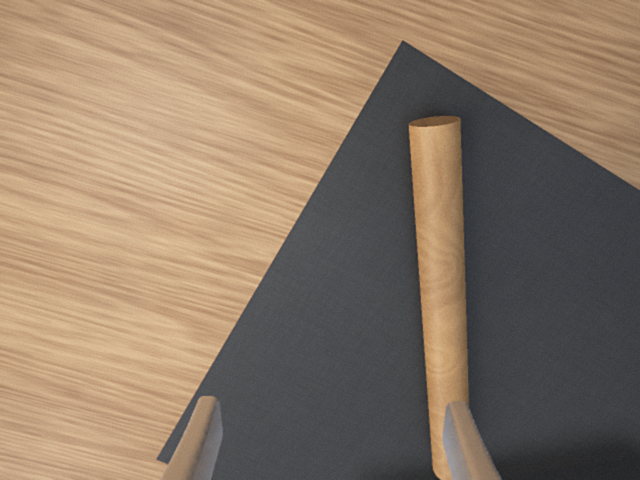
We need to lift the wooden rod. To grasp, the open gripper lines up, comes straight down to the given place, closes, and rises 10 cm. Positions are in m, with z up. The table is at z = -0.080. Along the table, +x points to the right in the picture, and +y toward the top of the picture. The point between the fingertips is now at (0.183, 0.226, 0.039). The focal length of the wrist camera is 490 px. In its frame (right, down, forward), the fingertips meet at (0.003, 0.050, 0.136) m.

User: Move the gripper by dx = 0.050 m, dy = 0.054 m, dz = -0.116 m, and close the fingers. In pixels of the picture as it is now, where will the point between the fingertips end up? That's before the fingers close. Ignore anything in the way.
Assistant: (445, 141)

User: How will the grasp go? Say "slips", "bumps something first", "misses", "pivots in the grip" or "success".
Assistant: success

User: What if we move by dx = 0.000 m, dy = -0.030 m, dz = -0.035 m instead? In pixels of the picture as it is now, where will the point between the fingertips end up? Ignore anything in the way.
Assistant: (331, 412)

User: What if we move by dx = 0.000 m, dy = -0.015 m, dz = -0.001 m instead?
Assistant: (331, 454)

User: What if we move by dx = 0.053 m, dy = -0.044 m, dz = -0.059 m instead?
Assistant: (458, 402)

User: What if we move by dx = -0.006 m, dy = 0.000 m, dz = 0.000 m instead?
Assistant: (310, 418)

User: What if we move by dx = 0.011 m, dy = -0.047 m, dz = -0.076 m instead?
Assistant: (356, 379)

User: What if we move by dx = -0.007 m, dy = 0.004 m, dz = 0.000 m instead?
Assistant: (305, 406)

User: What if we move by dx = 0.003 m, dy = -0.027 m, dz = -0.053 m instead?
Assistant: (340, 375)
